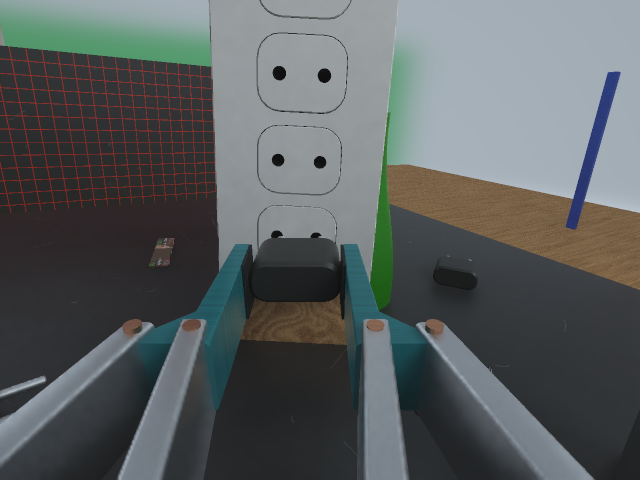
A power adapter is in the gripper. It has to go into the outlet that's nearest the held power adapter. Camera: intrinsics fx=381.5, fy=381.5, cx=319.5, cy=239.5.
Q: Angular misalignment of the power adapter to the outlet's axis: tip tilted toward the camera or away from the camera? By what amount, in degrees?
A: 1 degree toward
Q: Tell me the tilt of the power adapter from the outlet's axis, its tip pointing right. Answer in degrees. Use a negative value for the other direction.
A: -1
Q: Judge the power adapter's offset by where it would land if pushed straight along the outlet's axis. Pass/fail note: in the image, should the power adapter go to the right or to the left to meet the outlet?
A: To the left
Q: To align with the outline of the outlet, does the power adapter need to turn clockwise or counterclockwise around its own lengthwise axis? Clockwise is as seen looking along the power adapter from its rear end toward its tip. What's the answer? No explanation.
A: clockwise
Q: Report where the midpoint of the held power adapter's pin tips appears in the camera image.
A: (301, 239)
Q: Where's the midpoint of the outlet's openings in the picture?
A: (296, 236)
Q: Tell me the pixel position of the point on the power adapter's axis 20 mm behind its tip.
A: (298, 255)
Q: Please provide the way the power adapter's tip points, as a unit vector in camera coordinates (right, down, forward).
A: [0.00, -0.35, 0.94]
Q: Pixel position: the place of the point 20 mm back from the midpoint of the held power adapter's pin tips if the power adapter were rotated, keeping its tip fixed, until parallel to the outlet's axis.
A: (298, 254)
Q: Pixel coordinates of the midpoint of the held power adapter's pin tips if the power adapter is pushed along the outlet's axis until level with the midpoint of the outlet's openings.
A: (301, 238)
